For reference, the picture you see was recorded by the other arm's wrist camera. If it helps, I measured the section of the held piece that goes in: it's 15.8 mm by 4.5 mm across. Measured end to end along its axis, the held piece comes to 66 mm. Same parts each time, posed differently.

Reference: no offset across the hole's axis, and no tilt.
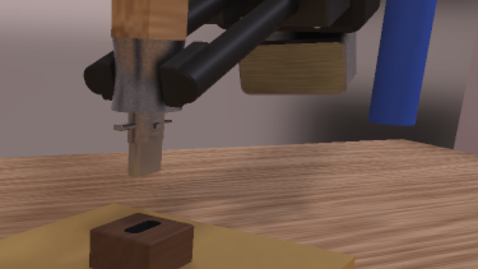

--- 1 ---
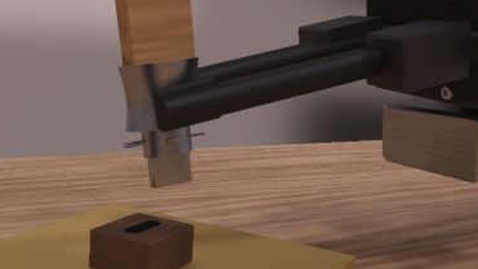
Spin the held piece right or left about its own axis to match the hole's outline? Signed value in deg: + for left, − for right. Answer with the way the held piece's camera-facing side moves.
-38
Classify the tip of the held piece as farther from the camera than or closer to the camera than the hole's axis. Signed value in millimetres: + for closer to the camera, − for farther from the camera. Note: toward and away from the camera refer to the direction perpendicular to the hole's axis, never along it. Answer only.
-14.2
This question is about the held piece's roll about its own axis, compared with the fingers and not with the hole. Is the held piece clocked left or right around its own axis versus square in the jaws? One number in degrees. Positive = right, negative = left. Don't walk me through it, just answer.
1
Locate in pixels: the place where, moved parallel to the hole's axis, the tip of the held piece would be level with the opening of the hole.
x=169, y=216
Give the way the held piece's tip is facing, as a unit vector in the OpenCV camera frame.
[0.11, 0.95, 0.31]
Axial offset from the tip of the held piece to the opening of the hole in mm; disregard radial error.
12.1 mm

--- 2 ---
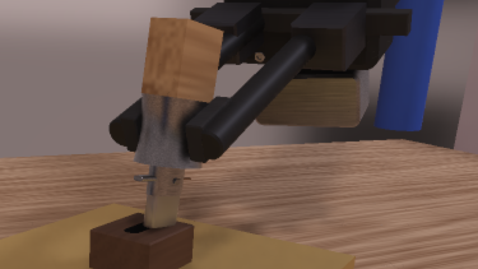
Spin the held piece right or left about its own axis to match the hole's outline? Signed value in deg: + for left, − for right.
-3
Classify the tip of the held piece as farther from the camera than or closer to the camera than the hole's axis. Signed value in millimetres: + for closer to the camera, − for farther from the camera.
1.7
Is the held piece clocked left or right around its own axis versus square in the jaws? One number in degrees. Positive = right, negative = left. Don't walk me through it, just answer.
-3
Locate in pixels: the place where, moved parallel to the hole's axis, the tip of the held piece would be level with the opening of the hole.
x=159, y=228
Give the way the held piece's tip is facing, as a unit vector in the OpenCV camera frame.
[-0.13, 0.97, 0.22]
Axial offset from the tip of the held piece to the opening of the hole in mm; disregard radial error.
1.2 mm

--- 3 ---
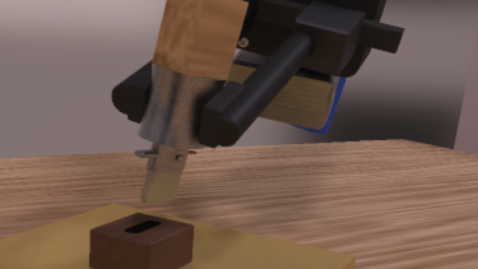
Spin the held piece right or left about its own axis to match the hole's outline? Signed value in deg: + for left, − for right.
-6
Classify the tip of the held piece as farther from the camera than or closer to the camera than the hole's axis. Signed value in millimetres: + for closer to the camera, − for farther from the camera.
4.0
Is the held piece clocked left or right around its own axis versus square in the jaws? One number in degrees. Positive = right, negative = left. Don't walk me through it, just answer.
-15
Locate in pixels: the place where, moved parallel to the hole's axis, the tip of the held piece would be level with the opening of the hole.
x=156, y=230
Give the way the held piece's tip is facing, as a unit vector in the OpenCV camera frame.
[-0.23, 0.90, 0.36]
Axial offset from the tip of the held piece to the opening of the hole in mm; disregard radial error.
10.8 mm

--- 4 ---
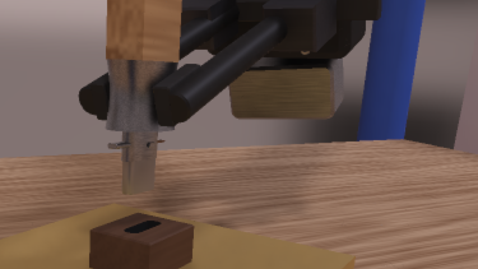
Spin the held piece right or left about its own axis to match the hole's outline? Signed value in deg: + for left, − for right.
1
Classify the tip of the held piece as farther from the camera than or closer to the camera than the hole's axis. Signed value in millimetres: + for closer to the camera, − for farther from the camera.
-1.5
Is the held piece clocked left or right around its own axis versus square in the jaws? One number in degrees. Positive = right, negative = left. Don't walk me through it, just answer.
0
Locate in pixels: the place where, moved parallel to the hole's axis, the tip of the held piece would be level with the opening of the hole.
x=137, y=225
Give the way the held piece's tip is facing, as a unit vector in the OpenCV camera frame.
[-0.04, 0.96, 0.27]
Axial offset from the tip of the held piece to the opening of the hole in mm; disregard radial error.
12.1 mm

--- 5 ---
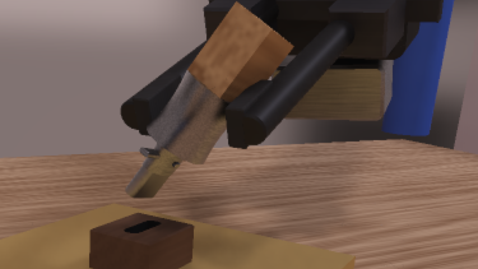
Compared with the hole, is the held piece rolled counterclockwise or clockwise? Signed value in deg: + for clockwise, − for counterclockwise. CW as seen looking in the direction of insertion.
0
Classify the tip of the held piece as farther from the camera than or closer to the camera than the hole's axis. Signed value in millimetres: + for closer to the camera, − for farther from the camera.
2.6
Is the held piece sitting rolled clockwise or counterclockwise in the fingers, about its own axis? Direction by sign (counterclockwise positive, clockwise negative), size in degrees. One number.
4
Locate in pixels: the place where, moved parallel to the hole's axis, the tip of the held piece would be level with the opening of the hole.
x=137, y=228
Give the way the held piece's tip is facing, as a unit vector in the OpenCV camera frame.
[-0.57, 0.73, 0.38]
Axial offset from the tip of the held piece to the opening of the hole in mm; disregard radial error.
12.2 mm

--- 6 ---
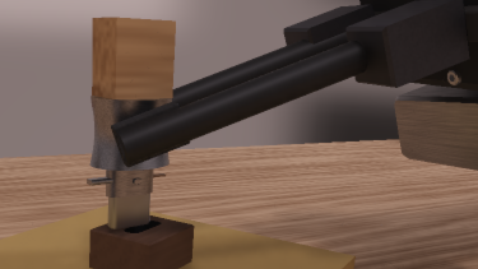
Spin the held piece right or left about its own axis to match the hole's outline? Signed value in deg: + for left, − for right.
-21
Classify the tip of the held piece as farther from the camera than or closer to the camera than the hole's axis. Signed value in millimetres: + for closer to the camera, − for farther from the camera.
2.8
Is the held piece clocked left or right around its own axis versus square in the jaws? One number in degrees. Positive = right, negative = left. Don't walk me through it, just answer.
22
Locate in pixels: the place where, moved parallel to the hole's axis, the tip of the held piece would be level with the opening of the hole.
x=128, y=228
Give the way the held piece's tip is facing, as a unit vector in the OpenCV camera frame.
[-0.04, 0.95, 0.32]
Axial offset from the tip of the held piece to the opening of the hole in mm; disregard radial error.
1.3 mm

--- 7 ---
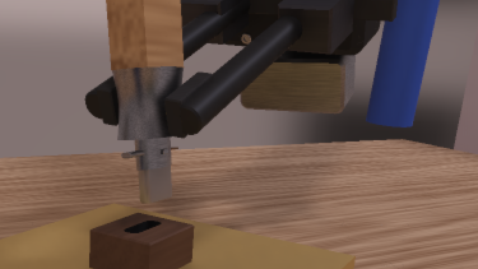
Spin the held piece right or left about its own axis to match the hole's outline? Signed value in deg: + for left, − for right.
0
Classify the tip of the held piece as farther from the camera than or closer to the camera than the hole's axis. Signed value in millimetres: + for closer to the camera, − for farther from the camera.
0.7
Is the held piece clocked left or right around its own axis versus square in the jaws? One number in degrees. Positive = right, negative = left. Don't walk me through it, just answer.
0
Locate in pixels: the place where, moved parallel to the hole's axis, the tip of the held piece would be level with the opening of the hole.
x=155, y=227
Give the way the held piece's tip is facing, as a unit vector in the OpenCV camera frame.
[0.07, 0.97, 0.22]
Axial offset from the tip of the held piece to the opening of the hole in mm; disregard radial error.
10.0 mm
